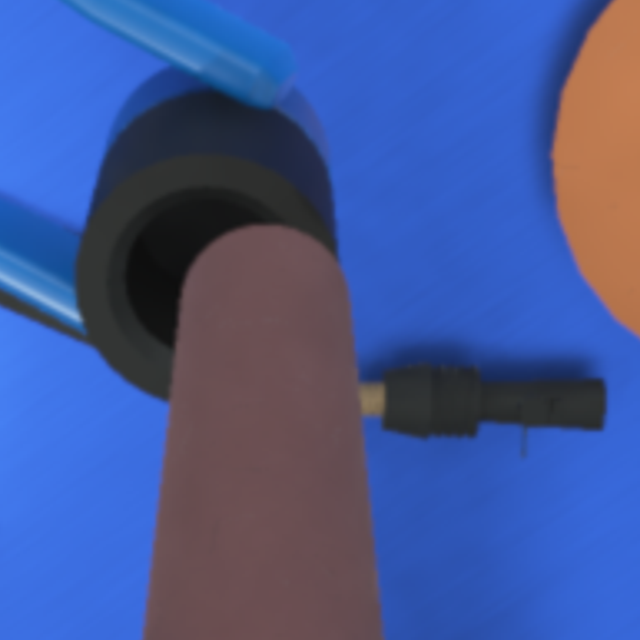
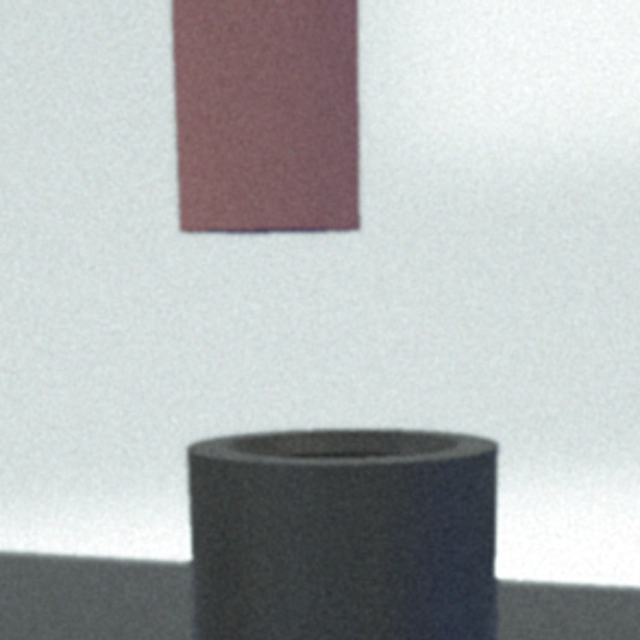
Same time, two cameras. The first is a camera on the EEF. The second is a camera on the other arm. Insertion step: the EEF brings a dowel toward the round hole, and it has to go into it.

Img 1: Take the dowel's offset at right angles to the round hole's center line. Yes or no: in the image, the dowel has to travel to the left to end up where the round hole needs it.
Yes

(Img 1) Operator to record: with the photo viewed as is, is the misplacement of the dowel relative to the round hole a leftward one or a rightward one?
Rightward

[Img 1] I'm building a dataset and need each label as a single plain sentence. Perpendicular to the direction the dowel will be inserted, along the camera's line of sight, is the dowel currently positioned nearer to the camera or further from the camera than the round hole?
It is positioned nearer to the camera.

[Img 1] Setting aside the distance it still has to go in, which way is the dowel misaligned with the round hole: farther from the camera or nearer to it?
Nearer
